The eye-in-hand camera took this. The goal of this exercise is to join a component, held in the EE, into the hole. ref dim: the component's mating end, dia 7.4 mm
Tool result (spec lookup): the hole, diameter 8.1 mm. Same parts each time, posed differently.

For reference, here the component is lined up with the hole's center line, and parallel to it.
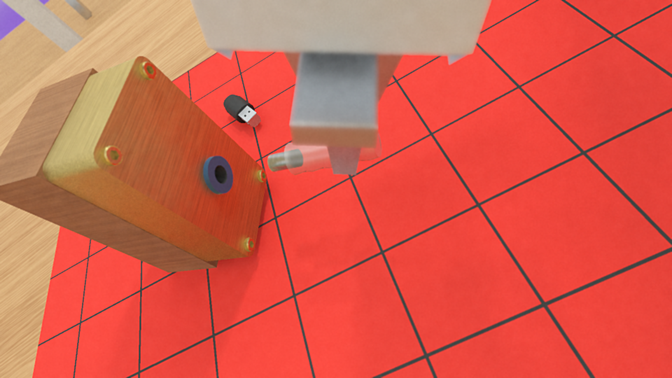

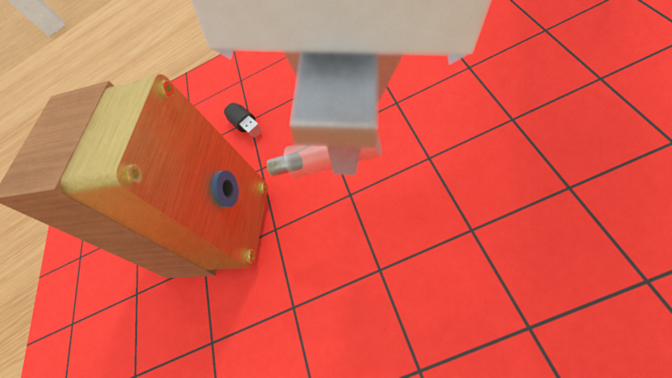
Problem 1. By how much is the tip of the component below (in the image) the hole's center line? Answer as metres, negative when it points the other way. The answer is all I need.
-0.006

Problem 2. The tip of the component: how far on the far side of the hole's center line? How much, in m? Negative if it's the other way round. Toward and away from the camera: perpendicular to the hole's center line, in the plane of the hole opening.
-0.008

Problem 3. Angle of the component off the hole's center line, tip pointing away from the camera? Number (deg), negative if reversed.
0

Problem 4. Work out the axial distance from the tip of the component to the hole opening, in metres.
0.028 m

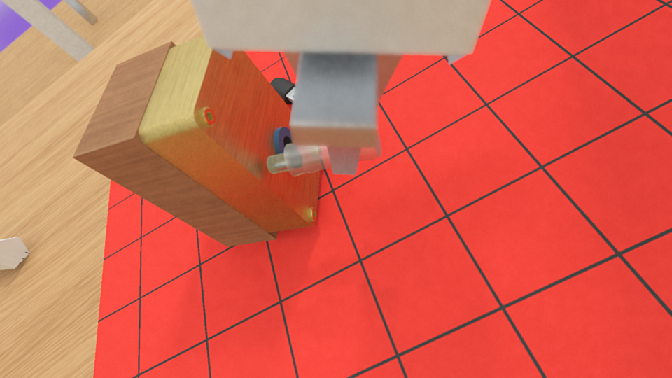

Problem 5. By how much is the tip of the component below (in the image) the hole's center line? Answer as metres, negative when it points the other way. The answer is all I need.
0.007

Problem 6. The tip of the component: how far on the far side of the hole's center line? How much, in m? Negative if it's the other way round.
-0.020

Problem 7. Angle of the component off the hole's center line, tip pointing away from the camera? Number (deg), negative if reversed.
-2

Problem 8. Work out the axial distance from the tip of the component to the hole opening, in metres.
0.001 m
